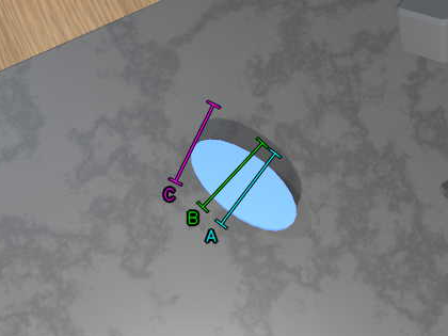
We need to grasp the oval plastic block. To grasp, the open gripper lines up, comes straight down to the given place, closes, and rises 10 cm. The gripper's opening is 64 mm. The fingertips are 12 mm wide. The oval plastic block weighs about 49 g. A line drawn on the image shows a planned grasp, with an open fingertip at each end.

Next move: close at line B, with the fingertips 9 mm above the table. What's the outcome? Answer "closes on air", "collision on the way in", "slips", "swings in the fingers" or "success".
success
